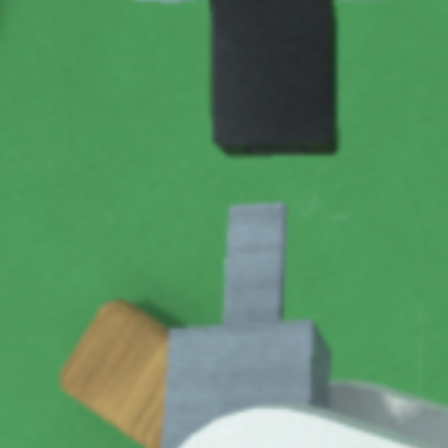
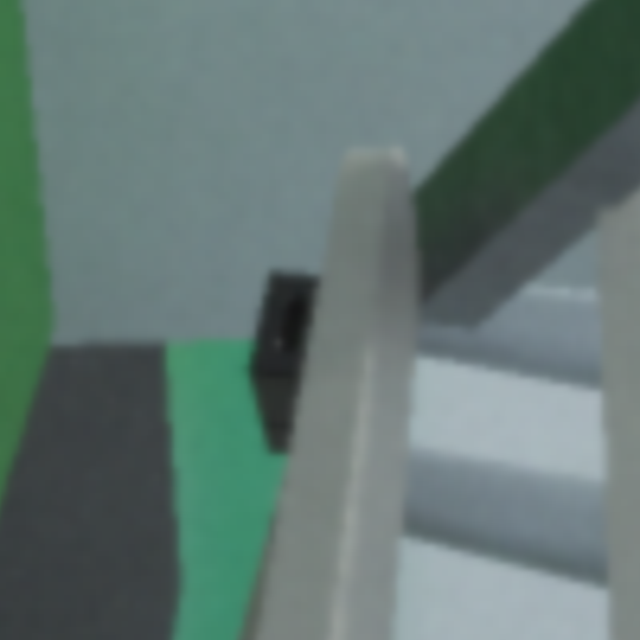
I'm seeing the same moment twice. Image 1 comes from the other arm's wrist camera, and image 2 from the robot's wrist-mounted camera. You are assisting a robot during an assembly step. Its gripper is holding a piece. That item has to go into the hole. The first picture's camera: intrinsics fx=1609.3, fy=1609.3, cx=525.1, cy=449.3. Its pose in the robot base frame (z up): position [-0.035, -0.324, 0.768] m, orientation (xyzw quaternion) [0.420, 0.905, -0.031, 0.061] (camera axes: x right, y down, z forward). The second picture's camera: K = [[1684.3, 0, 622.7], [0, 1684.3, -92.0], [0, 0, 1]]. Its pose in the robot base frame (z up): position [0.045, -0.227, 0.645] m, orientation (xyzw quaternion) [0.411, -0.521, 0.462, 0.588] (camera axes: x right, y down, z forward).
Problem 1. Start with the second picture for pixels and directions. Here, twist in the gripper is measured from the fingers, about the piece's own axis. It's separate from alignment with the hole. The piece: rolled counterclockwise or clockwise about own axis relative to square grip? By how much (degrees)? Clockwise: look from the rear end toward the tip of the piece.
Hard to tell from this view: somewhere between 18° clockwise and 10° counterclockwise. A closer look or another angle would help.

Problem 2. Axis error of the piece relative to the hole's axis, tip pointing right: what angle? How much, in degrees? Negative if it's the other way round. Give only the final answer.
-20

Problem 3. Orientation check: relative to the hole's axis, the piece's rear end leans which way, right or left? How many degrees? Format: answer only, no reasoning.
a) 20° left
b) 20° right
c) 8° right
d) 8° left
b

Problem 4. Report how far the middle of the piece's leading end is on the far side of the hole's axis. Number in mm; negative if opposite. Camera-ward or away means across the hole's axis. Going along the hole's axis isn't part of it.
-2.5

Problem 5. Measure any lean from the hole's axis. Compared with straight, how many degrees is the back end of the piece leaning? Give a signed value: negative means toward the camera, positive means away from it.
-6°

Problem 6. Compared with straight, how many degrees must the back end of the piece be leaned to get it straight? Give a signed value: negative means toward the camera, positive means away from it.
+6°

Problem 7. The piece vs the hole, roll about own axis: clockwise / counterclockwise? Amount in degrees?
Unclear from this view: probably between 4° clockwise and 25° counterclockwise. I'd look again from closer, or from another side.
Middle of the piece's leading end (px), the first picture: [258, 206]
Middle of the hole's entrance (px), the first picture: [276, 150]
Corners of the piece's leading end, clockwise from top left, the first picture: [228, 205], [285, 201], [288, 207], [231, 211]
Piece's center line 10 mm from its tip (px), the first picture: [252, 319]
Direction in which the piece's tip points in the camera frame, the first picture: [-0.02, -0.94, 0.35]
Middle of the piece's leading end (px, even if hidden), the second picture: [395, 306]
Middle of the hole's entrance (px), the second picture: [291, 322]
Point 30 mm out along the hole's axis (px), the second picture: [266, 175]
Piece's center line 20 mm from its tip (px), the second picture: [479, 225]
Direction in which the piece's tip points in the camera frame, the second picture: [-0.44, 0.50, 0.75]
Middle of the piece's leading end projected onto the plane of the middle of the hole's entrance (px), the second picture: [396, 333]
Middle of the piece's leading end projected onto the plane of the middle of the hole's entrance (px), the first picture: [257, 127]

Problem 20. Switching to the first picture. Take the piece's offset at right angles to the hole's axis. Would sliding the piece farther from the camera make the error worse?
No

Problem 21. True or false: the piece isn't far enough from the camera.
True
